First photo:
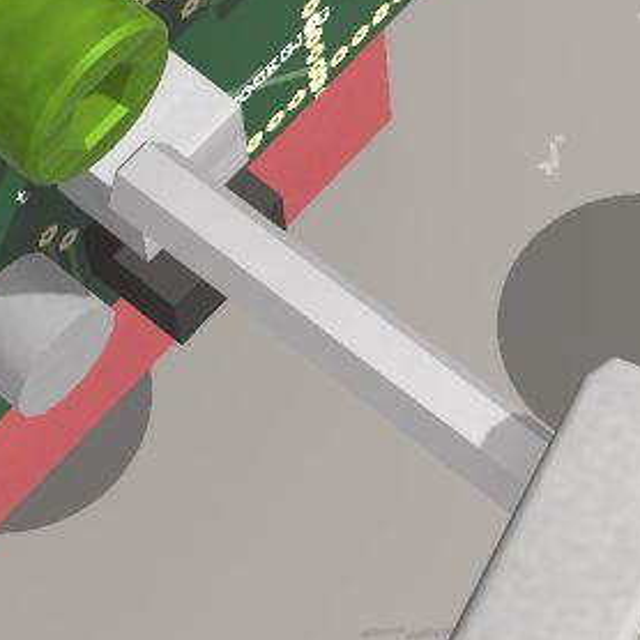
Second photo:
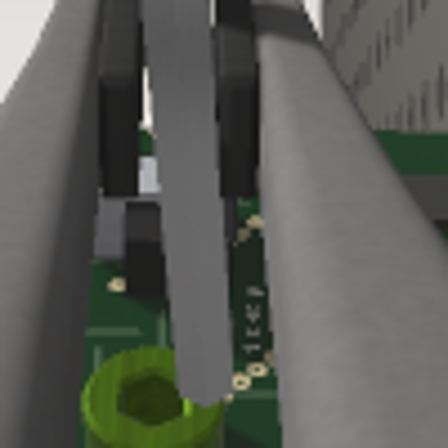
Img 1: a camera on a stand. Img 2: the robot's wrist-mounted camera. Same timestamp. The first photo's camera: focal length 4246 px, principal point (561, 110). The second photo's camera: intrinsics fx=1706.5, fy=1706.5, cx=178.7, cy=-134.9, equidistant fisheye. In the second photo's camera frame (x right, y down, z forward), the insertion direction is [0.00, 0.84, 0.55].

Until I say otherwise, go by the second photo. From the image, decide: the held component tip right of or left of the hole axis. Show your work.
Tip at (206, 385), hole at (153, 396)
Gap along the axis ≈ 2.1 mm
Pushed straight in, it lands at (206, 403)
Its miss has a component of 52.3 px right
Scale that way ≈ 14.27 px/mm
Offset = 52.3 / 14.27 = 3.7 mm
Answer: Right

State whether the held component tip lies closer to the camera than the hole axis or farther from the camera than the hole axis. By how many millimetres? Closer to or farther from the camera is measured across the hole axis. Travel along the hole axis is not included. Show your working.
The second photo: tip at (206, 385), hole at (153, 396)
The first photo: tip at (134, 171), hole at (103, 106)
Let g be the gap along the axis, d the offset away from the second photo's camera, and s the offset to the right in the second photo
s ≈ 3.7 mm
In the second photo it looks 0.7 mm out along the axis: 0.63 g + 0.78 d - 0.02 s = 0.7
In the first photo it looks 3.2 mm out along the axis: 0.93 g + 0.1 d + 0.36 s = 3.2
Solving: g = 2.1 mm, d = -0.7 mm
Answer: Closer, 0.7 mm

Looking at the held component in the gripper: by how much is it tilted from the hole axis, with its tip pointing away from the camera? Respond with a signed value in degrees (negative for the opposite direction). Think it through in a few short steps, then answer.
If it were straight, the held component would be seen about 39° from end-on
It's seen about 39° from end-on
Its back end leans 39 - 39 = 0°
Answer: 0

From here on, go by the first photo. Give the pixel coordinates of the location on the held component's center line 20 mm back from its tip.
(441, 404)

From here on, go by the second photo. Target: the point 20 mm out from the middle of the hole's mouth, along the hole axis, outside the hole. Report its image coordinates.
(150, 196)

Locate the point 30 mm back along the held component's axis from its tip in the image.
(180, 54)

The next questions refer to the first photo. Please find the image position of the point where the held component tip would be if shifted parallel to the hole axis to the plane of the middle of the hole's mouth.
(103, 147)
